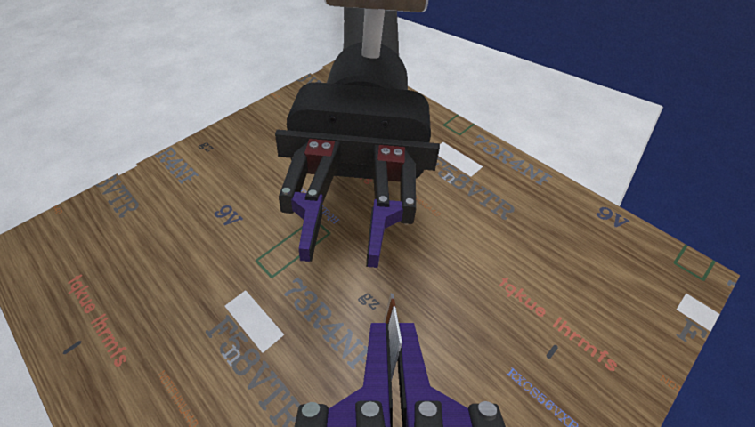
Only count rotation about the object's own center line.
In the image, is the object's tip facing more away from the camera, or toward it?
away
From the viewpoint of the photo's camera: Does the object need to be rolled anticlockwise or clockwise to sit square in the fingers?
anticlockwise
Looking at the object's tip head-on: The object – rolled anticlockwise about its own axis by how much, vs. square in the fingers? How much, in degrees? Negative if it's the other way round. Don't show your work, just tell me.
13
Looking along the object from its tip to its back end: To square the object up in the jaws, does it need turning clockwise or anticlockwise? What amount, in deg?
13° clockwise
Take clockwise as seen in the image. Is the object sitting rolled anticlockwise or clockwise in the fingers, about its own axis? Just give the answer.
clockwise
